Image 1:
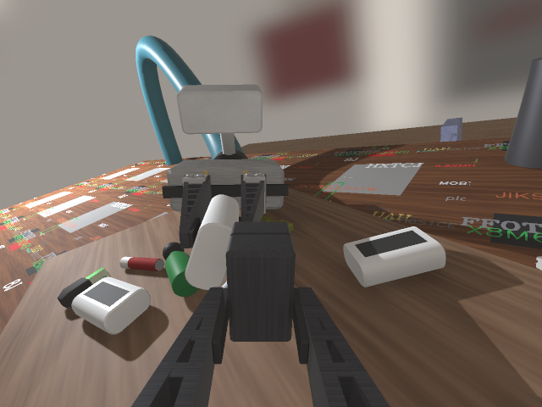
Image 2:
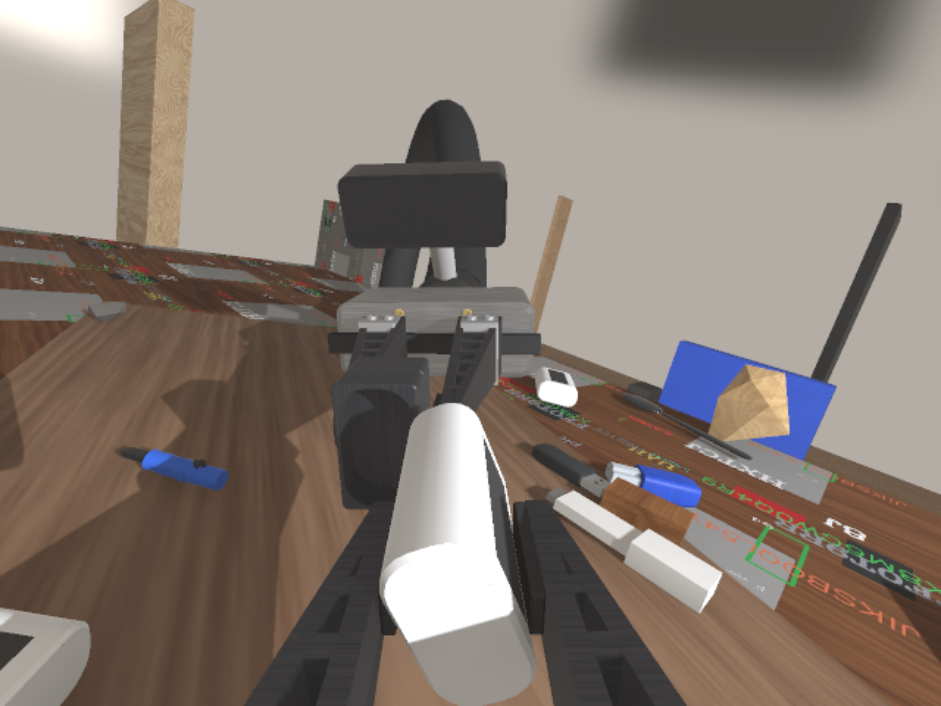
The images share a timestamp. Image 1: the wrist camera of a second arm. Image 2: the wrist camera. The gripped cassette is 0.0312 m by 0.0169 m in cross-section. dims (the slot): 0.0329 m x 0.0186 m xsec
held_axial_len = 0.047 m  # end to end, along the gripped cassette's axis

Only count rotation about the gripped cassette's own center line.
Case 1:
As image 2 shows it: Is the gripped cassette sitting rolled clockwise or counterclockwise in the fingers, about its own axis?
counterclockwise
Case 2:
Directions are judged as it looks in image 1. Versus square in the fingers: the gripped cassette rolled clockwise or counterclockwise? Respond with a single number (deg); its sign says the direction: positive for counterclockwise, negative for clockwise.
-20
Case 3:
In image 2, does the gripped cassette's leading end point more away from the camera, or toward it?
away
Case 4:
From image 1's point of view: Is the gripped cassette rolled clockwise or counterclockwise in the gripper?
clockwise
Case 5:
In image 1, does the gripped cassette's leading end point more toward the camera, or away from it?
toward
